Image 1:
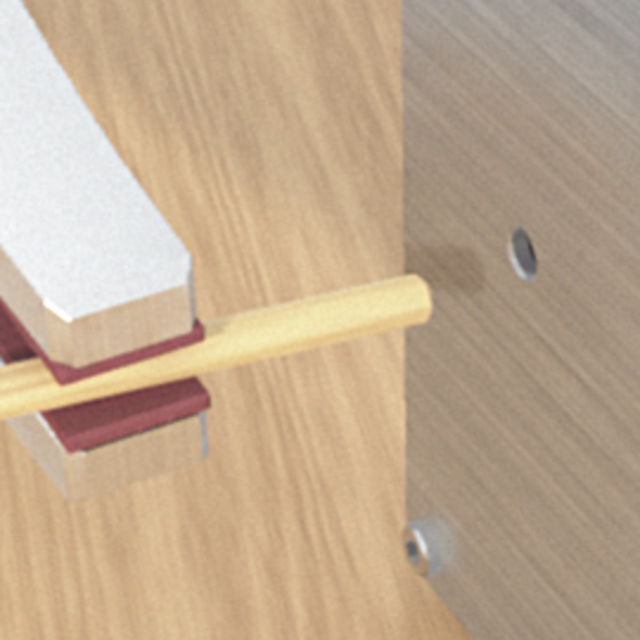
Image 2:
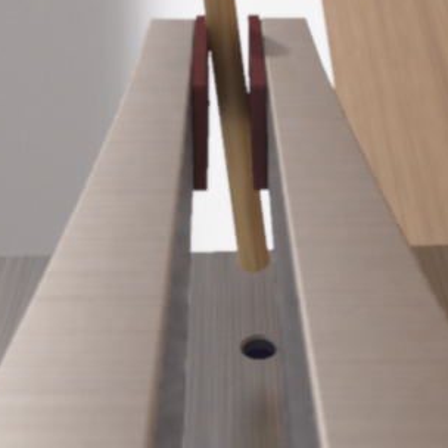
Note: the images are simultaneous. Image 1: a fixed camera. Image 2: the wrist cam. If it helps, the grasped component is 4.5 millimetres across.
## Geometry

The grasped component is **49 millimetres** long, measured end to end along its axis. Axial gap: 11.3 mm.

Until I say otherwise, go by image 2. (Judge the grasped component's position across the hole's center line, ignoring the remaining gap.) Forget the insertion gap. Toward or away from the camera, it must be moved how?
Toward the camera
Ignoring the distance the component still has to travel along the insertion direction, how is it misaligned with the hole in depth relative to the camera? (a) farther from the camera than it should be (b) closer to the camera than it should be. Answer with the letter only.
a
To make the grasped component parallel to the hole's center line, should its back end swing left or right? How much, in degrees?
Right, 5 degrees
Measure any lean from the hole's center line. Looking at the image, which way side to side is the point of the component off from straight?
Right
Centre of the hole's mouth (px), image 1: (521, 252)
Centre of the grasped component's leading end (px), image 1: (425, 297)
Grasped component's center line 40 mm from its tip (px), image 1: (13, 390)
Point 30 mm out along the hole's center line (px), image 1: (226, 340)
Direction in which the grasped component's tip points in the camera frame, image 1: [0.92, -0.18, 0.35]
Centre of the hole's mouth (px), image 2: (259, 347)
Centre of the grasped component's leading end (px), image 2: (254, 267)
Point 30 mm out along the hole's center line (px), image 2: (251, 155)
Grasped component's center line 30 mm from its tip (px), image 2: (228, 72)
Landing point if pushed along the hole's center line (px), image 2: (257, 336)
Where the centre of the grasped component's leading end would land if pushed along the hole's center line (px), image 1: (534, 264)
